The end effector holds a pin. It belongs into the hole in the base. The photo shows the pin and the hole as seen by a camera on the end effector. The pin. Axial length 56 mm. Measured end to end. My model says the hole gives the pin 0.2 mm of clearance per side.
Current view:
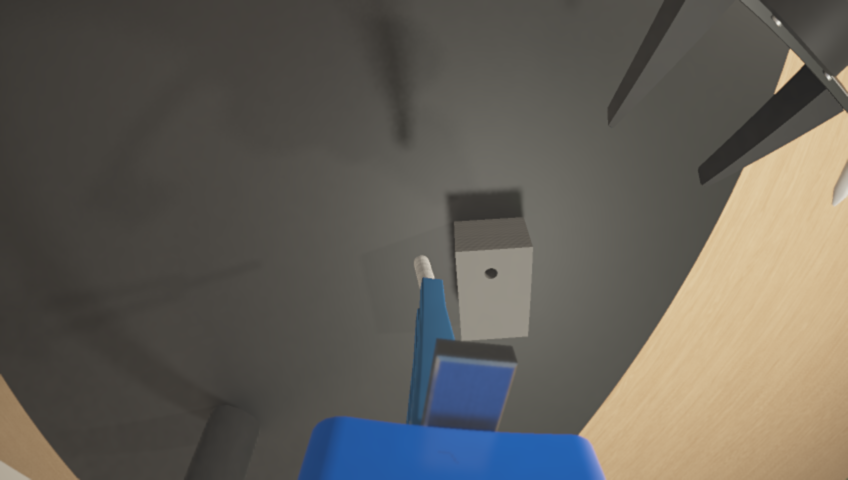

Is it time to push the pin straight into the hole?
Not yet. Tilt the pin's back end 10° left and 11° away from the camera, pivoting on its tip. Move the pin 39.6 mm right and 33.5 mm away from the camera. Then slide it straight in.
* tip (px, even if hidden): (421, 262)
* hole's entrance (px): (491, 273)
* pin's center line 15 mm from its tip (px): (424, 274)
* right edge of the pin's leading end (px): (427, 261)
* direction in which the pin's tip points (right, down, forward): [-0.12, -0.36, 0.93]
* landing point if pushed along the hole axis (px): (423, 231)
